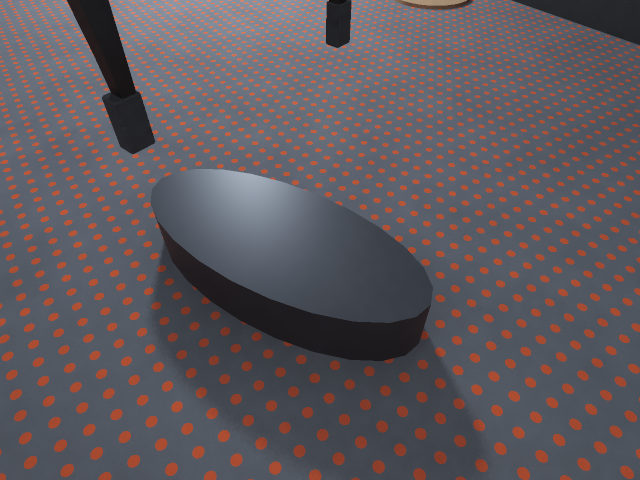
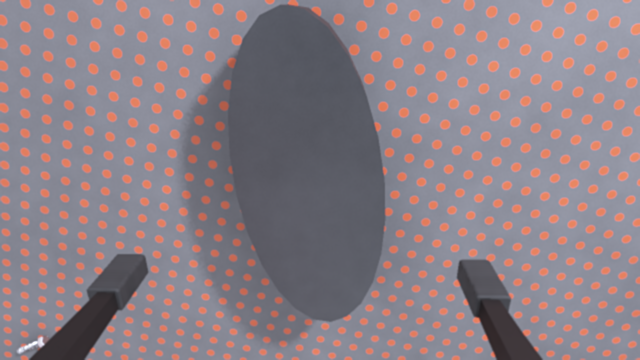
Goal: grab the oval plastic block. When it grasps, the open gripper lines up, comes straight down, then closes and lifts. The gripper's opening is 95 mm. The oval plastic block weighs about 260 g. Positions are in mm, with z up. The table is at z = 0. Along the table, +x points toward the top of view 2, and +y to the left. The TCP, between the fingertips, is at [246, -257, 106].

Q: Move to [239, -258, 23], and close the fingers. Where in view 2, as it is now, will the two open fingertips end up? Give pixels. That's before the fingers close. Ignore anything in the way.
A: [219, 179] and [411, 181]

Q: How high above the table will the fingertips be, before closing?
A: 23 mm

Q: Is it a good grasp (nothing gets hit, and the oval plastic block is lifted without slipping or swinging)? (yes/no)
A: yes

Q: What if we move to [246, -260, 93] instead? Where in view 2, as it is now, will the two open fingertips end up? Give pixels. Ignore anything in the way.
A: [170, 241] and [454, 246]

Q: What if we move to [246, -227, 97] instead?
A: [69, 245] and [356, 250]

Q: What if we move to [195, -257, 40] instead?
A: [218, 273] and [408, 276]

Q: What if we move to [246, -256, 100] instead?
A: [151, 252] and [447, 256]
